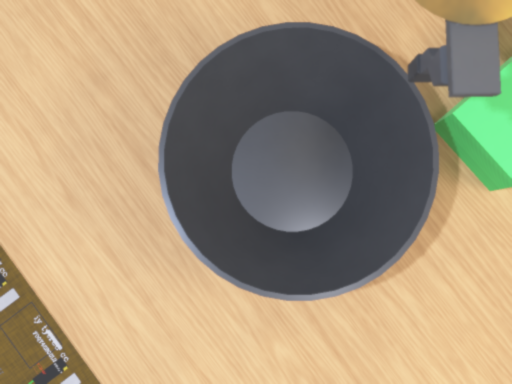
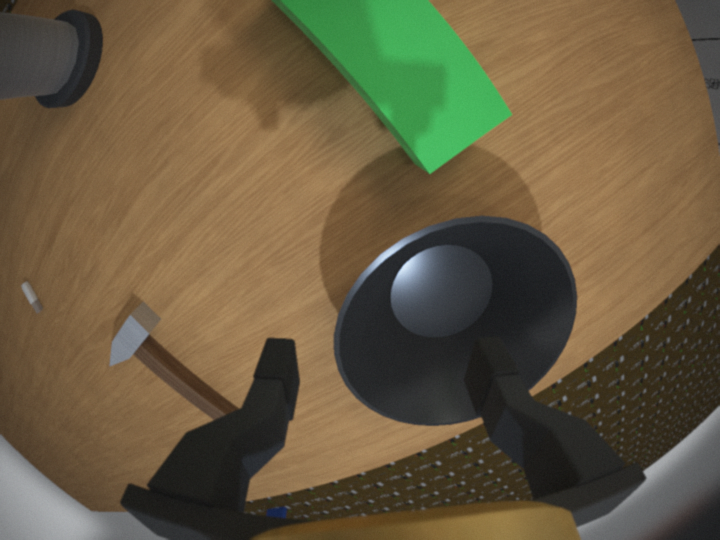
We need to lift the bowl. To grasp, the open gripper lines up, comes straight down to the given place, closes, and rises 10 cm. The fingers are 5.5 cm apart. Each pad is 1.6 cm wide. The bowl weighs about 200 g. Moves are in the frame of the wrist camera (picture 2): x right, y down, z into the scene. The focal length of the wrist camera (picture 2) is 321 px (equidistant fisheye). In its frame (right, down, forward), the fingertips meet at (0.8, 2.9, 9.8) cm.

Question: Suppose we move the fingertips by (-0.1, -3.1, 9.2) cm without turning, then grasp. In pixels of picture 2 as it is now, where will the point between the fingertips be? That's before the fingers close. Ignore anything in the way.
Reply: (371, 266)

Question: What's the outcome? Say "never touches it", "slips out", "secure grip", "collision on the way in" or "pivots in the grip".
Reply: pivots in the grip

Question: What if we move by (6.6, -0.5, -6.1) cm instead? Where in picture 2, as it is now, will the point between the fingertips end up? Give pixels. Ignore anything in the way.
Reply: (703, 385)

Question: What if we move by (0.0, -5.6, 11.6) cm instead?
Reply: (371, 230)
